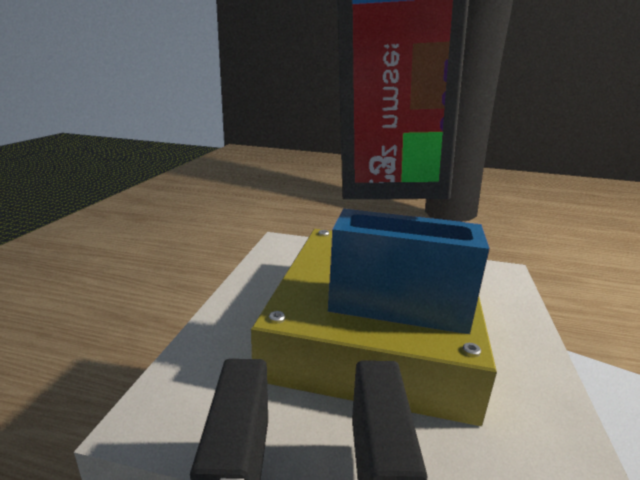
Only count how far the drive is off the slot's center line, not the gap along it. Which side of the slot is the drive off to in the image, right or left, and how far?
Left, 4.9 mm

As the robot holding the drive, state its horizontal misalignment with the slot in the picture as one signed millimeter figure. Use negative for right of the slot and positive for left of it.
+4.9 mm

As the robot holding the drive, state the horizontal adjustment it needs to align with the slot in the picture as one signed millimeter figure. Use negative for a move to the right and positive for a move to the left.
-4.9 mm

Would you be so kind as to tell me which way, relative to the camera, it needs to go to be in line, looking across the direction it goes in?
Toward the camera

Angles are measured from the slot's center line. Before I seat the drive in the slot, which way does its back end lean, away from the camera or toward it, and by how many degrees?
Toward the camera, by 3 degrees.

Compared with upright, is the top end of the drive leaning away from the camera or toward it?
toward

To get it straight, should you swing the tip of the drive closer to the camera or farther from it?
closer

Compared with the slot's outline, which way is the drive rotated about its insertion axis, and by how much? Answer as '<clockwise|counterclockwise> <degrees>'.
counterclockwise 6

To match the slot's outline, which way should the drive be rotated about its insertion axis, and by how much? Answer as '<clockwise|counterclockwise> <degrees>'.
clockwise 6

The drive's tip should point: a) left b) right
a

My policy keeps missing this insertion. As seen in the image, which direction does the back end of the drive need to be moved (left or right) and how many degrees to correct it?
Right, 5 degrees
